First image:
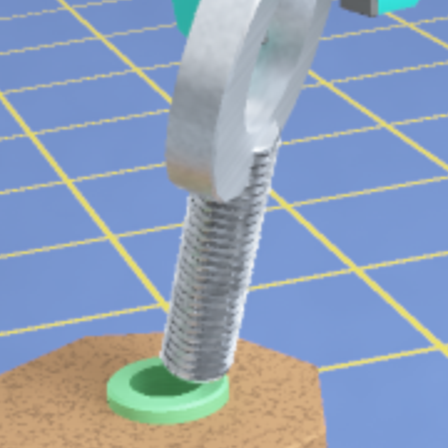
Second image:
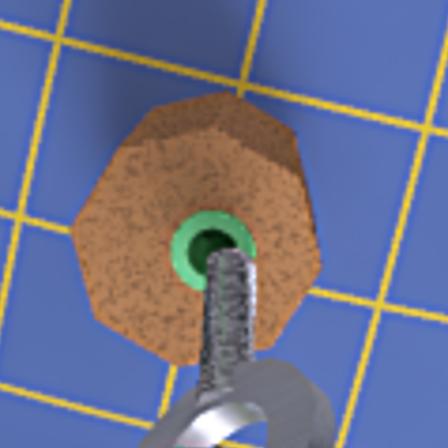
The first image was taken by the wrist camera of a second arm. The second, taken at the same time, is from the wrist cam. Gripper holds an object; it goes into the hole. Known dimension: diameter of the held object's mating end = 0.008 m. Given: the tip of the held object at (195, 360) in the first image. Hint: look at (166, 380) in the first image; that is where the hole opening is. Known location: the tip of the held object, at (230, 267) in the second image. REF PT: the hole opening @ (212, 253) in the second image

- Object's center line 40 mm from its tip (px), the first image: (254, 63)
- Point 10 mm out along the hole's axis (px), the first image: (160, 298)
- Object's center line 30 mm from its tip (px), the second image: (225, 397)
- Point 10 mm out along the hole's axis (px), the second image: (209, 270)
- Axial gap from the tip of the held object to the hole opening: 2.3 mm
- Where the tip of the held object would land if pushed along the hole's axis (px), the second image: (231, 263)
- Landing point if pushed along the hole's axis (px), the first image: (197, 378)
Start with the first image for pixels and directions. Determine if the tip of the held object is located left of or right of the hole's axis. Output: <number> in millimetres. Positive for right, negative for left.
3.4
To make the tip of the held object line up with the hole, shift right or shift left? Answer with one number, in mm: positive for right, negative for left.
-3.4
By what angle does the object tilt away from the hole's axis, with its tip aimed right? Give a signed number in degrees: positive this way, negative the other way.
-11
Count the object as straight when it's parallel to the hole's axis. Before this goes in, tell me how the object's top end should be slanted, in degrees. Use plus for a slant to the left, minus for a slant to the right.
+11°
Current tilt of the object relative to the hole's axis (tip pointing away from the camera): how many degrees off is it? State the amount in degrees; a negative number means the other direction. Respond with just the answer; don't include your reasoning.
19
